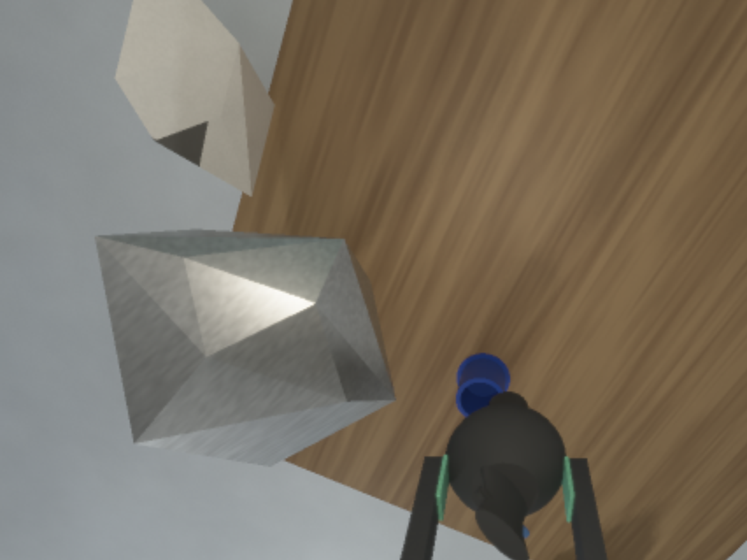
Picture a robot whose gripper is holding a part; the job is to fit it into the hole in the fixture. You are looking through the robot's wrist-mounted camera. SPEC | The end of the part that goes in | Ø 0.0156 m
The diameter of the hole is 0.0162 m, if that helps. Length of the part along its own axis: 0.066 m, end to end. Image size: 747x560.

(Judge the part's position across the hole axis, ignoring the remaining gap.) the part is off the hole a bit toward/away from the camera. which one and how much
toward, 3.4 mm
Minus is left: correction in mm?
-11.0 mm
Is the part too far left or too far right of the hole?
right
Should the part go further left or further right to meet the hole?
left
